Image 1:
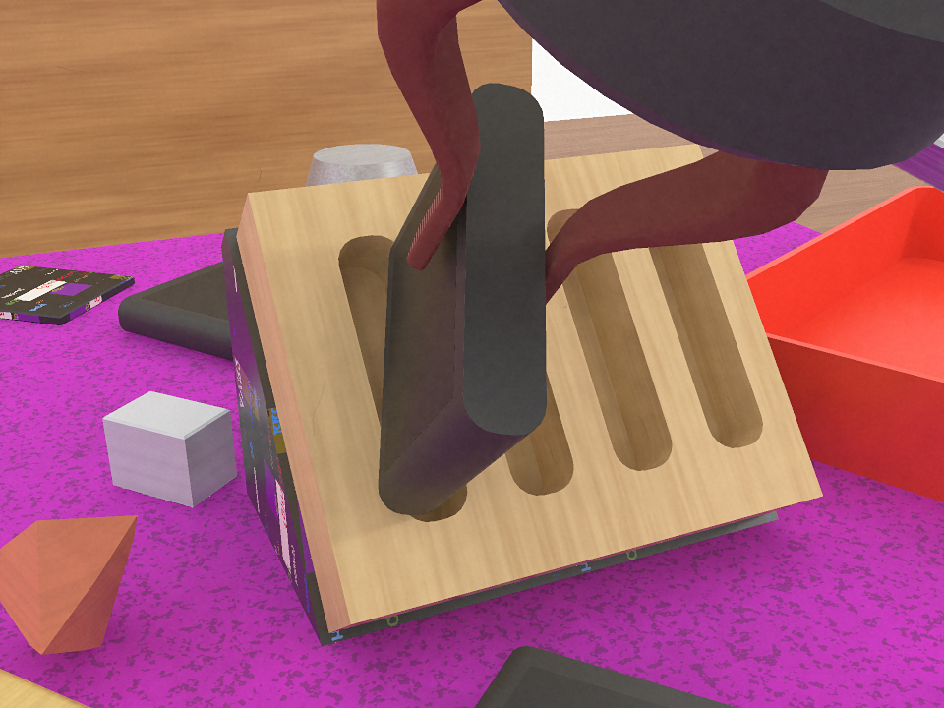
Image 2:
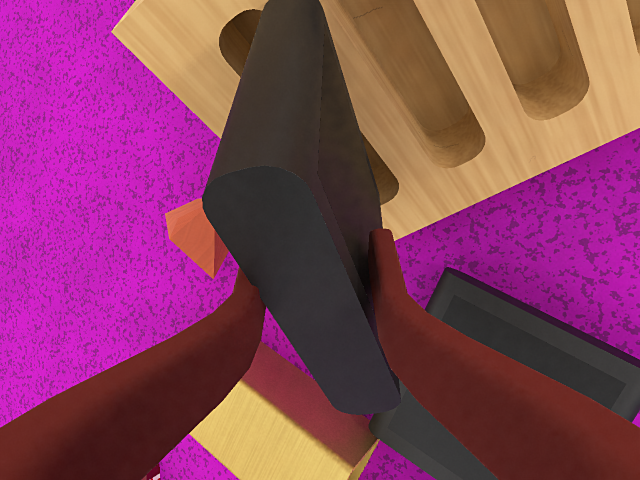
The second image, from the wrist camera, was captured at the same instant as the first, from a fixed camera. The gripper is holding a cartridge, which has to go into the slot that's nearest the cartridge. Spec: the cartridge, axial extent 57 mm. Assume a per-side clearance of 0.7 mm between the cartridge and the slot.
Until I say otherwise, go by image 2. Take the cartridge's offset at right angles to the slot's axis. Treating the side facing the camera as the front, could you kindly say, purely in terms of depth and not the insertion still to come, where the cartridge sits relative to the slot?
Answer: In front of it
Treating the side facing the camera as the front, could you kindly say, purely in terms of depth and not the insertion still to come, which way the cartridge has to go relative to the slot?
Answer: Toward the back
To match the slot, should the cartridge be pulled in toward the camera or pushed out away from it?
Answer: Pushed out
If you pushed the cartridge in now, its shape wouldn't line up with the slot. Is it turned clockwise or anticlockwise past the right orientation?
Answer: It's turned clockwise past it.
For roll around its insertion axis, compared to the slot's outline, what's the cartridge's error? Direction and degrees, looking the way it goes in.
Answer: Clockwise 17.6°
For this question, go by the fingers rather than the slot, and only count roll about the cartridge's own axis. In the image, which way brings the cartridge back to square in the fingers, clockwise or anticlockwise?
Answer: clockwise
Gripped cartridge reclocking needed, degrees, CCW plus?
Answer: -18.1°
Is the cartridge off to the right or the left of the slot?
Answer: It's off to the right.
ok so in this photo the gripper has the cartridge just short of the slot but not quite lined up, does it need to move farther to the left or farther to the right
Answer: farther to the left
